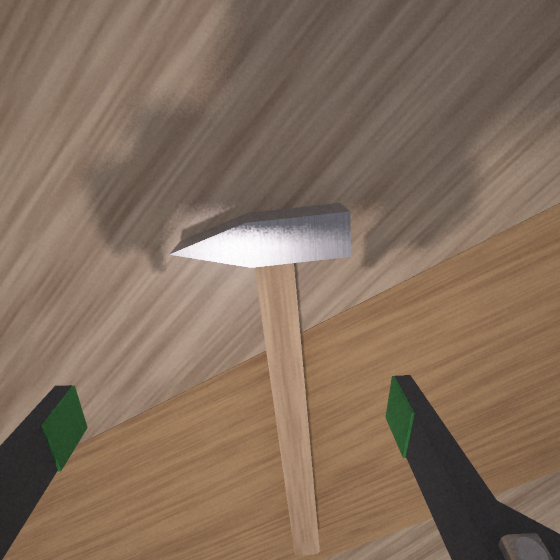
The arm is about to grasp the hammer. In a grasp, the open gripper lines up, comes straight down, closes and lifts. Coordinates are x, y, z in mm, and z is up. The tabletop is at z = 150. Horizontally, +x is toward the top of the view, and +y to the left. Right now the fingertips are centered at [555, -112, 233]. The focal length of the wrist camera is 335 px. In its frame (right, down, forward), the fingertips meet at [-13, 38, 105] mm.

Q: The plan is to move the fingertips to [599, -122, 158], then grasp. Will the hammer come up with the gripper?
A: No
